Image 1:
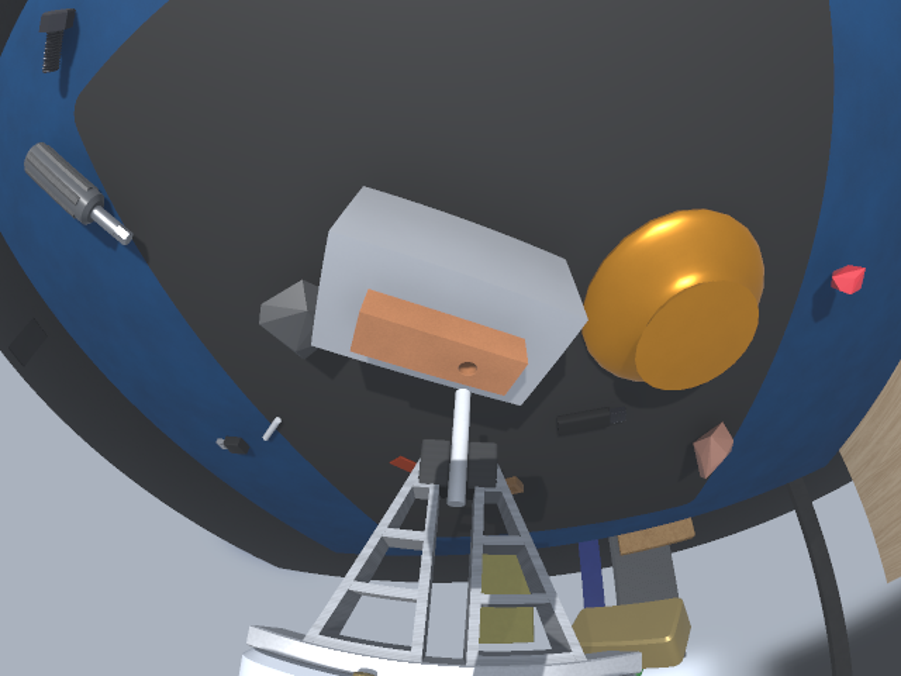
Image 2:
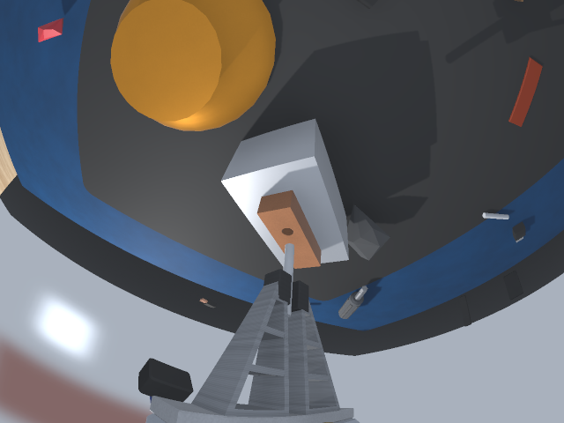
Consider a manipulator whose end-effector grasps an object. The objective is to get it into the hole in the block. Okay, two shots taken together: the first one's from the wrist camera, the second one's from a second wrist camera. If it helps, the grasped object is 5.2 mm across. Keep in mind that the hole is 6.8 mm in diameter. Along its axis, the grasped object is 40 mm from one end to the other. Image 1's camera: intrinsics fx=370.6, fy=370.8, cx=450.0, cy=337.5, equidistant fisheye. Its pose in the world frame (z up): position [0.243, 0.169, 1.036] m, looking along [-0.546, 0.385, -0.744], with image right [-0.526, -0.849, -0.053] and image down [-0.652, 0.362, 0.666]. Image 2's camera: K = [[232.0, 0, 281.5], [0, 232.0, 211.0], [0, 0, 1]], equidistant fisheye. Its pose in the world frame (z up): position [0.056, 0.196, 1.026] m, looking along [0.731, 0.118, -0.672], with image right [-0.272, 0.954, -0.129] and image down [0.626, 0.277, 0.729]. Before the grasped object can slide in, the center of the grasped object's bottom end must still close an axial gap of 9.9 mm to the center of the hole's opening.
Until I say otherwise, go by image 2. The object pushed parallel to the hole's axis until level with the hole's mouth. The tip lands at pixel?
(291, 232)

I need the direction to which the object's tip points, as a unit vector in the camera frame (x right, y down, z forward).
[0.07, -0.71, 0.70]

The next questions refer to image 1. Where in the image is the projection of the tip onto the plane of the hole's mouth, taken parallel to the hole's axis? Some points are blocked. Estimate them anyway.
(463, 372)

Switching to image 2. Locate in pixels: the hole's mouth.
(287, 231)

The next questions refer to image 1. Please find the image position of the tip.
(463, 393)

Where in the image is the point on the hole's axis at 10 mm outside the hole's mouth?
(467, 390)

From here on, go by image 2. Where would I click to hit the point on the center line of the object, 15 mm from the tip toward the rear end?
(288, 269)

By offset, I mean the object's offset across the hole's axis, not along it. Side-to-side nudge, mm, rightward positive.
-2.2 mm

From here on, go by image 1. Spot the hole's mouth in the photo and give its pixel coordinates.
(467, 368)

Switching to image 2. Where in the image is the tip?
(289, 246)

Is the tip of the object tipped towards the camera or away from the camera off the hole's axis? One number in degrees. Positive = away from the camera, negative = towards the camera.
2

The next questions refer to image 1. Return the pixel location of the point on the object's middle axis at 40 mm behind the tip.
(455, 504)

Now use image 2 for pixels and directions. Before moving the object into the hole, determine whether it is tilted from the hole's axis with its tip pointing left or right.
Left

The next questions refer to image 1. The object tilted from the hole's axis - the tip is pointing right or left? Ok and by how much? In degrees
Right, 1°
